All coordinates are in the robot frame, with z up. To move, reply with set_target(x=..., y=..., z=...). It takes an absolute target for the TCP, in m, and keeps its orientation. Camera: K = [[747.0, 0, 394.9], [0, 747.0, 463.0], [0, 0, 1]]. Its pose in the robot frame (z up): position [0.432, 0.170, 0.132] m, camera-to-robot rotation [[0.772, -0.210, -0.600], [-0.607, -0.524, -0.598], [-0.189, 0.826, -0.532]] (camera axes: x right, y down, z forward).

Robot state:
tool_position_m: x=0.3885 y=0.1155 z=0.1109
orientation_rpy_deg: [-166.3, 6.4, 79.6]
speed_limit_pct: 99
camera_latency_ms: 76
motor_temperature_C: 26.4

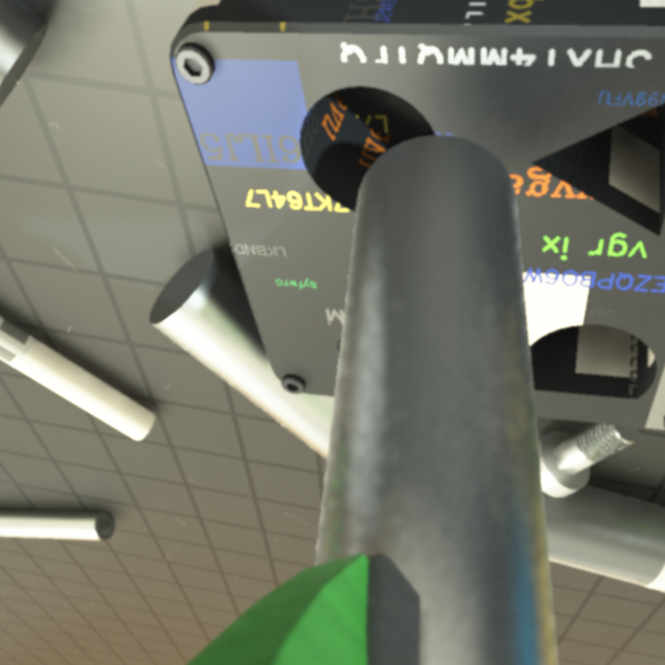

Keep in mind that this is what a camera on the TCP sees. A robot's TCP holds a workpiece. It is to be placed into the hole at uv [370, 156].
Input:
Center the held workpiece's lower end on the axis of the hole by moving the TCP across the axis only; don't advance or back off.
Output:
set_target(x=0.3741, y=0.1200, z=0.1109)
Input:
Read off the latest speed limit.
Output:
99%
